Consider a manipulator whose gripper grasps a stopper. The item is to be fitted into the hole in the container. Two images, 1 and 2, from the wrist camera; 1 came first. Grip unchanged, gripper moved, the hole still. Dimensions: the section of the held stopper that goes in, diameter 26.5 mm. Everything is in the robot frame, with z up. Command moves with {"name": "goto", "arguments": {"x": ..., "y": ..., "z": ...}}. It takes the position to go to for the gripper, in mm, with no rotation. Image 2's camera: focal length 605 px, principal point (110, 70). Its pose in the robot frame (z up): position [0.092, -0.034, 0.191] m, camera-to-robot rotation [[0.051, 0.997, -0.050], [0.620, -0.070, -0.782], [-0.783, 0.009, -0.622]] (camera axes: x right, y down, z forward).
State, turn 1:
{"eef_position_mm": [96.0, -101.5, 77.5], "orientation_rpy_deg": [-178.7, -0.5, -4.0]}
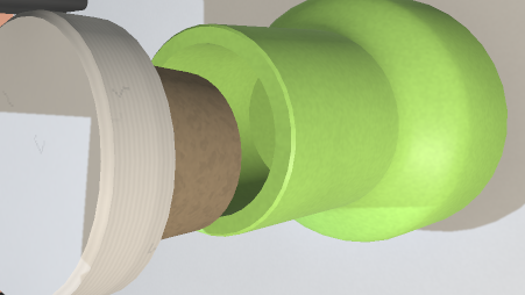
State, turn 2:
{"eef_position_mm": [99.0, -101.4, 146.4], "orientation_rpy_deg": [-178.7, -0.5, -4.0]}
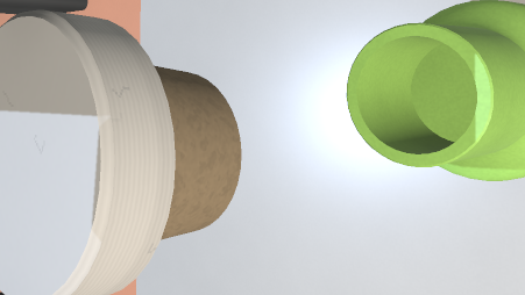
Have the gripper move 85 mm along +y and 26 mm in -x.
{"name": "goto", "arguments": {"x": 73.0, "y": -16.4, "z": 146.4}}
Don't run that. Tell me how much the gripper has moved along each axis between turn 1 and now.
[3.0, 0.1, 68.9]
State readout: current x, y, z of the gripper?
[99.0, -101.4, 146.4]
